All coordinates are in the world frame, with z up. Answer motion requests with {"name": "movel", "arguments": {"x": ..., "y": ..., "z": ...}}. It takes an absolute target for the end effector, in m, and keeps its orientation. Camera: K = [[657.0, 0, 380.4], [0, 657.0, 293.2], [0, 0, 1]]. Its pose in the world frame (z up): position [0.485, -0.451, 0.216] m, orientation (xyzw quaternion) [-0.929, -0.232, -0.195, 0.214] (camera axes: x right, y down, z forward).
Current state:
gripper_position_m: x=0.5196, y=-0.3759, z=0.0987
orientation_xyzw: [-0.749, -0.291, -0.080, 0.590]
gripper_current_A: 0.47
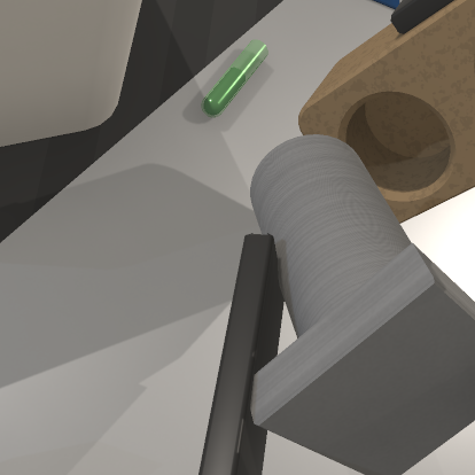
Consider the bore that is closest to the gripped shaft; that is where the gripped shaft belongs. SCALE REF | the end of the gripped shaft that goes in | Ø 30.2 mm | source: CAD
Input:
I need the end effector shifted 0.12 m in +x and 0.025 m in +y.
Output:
{"name": "movel", "arguments": {"x": 0.6396, "y": -0.3509, "z": 0.0987}}
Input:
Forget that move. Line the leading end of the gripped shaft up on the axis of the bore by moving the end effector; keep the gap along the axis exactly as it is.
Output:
{"name": "movel", "arguments": {"x": 0.5359, "y": -0.3756, "z": 0.1028}}
